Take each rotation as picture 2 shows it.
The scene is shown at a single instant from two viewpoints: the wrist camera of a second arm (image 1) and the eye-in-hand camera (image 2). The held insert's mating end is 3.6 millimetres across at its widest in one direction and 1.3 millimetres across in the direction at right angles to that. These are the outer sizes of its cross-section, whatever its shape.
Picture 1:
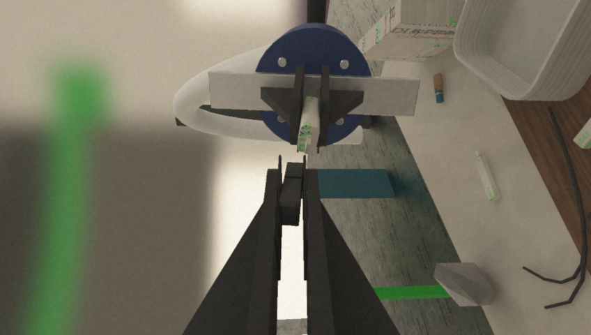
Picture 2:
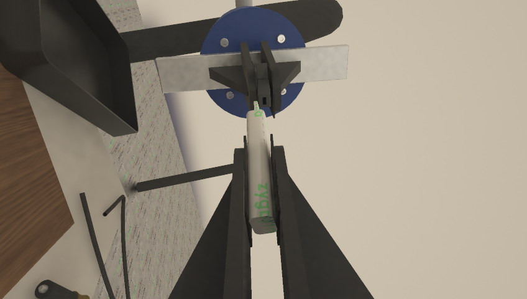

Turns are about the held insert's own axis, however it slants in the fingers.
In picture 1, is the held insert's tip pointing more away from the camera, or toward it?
Toward
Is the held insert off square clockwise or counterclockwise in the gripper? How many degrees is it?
Counterclockwise, 9°
